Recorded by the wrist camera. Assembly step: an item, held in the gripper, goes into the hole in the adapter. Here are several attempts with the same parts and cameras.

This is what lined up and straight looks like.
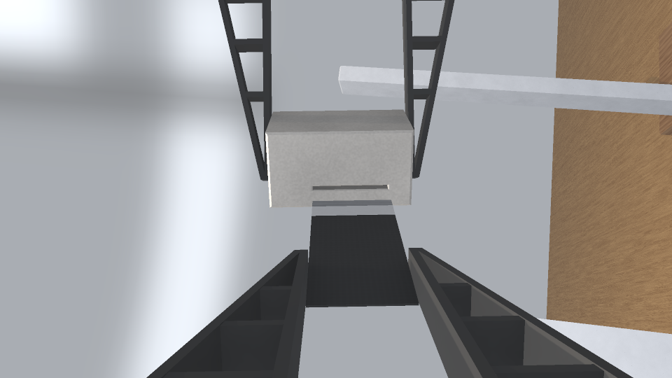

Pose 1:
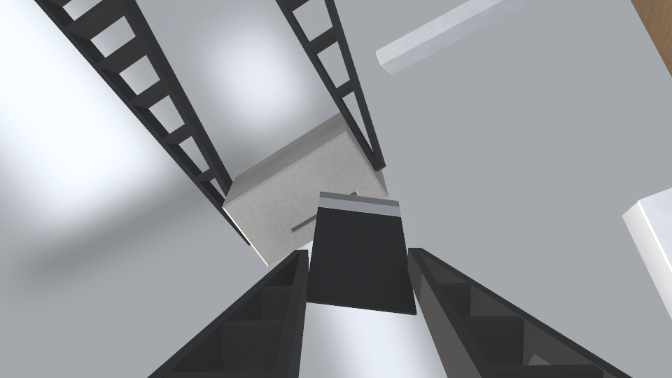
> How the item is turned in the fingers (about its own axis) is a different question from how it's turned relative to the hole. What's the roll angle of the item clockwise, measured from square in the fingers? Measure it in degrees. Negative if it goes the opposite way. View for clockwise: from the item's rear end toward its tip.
8
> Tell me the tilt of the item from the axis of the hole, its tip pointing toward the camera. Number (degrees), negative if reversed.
2
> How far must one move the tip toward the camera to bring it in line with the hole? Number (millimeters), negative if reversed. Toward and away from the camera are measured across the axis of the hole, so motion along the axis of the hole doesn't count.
-6.6
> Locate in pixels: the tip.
(359, 197)

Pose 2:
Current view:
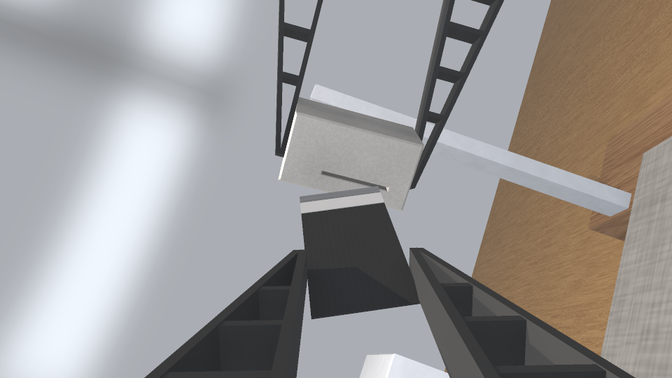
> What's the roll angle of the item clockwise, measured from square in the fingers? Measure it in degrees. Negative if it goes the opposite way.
-5
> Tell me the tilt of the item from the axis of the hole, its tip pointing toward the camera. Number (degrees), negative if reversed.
7
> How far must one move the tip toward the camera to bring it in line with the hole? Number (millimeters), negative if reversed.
-7.0
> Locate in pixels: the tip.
(339, 192)

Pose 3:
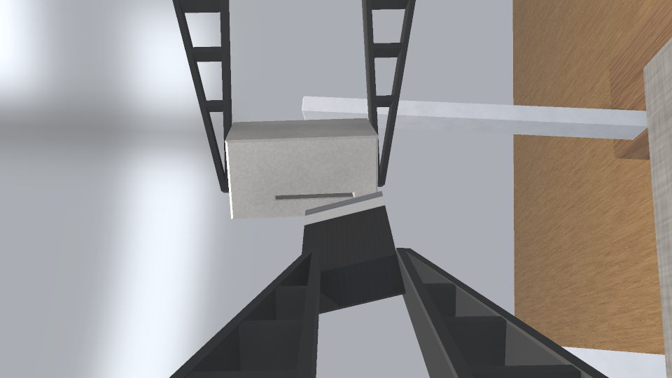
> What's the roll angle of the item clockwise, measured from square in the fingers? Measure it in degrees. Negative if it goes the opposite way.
-14
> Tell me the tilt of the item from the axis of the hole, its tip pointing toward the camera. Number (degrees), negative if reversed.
2
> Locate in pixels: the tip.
(343, 201)

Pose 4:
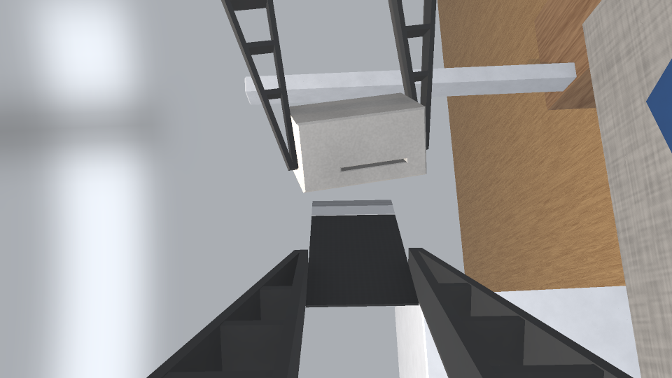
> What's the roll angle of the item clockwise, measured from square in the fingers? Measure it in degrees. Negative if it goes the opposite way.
0
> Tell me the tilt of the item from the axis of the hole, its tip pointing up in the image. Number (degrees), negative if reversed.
1
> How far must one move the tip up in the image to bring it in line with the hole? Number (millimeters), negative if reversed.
0.8
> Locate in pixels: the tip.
(351, 201)

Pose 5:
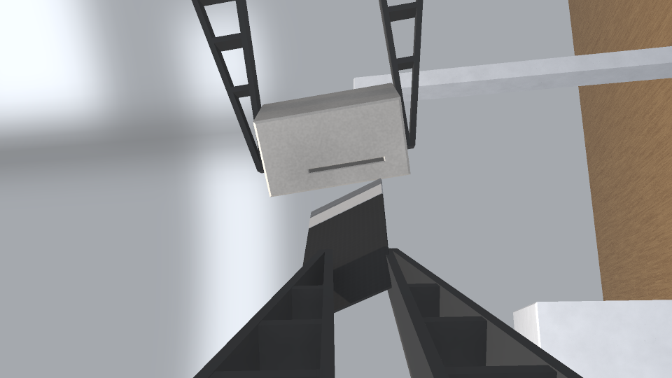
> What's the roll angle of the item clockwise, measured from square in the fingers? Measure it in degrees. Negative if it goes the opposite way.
-28
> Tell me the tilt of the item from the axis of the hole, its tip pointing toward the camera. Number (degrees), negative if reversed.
4
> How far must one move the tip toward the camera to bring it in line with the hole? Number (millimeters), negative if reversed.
5.6
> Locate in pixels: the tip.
(345, 196)
